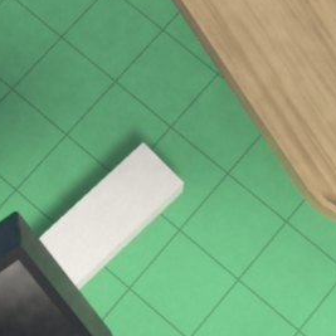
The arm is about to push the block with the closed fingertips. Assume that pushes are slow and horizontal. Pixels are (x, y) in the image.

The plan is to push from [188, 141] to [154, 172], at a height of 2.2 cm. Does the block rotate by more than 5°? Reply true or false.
false
